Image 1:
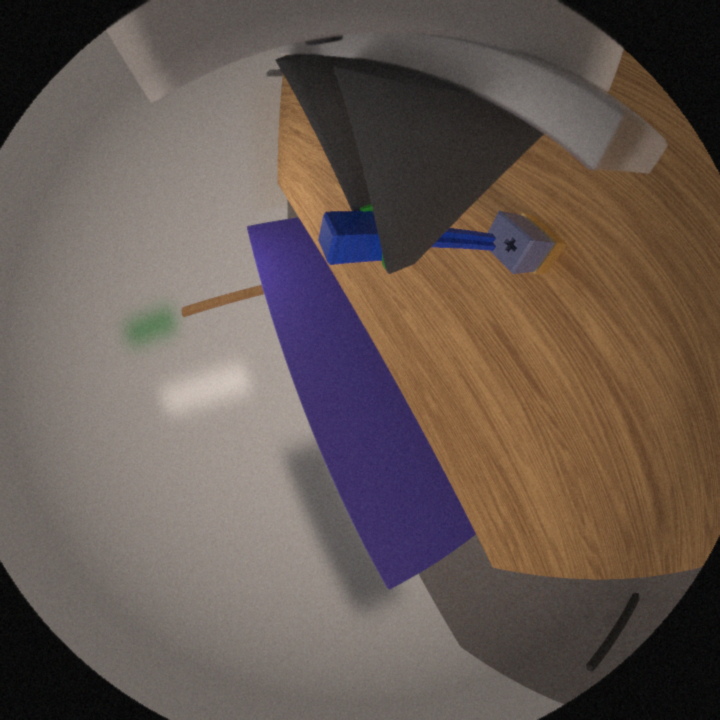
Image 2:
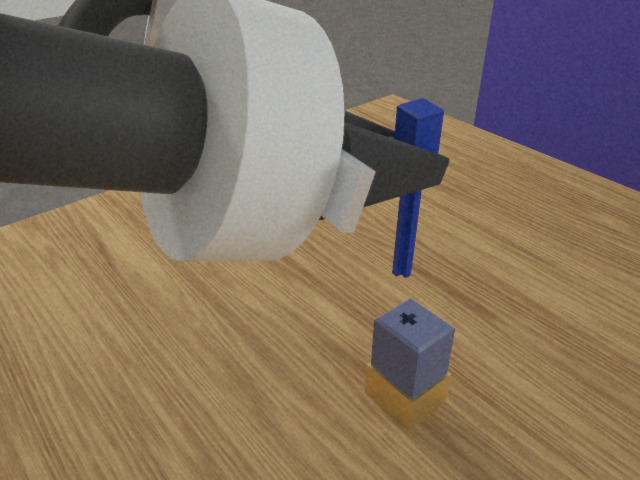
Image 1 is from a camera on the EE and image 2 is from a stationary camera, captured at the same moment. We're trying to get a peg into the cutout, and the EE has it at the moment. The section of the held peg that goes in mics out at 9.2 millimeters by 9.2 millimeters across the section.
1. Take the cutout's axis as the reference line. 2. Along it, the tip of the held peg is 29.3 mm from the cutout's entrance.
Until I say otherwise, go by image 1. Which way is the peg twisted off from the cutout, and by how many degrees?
Clockwise, 9°
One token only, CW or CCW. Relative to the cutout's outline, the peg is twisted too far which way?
CW
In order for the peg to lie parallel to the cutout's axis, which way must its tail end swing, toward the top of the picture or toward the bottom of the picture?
down
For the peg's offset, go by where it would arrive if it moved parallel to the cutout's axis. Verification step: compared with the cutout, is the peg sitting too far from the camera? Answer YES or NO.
NO
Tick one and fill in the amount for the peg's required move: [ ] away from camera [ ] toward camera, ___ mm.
Away from camera, 5.3 mm
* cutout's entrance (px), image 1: [510, 244]
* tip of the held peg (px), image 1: [490, 242]
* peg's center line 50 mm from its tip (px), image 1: [413, 236]
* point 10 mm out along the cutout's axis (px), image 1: [501, 244]
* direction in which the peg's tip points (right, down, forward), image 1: [0.91, -0.22, 0.35]
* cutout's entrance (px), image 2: [407, 318]
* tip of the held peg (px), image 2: [401, 272]
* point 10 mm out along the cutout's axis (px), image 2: [409, 303]
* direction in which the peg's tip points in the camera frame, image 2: [0.01, 0.78, 0.63]
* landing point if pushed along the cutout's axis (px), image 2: [397, 318]
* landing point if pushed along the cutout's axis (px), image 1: [517, 243]
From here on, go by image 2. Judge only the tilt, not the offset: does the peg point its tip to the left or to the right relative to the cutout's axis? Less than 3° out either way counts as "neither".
neither
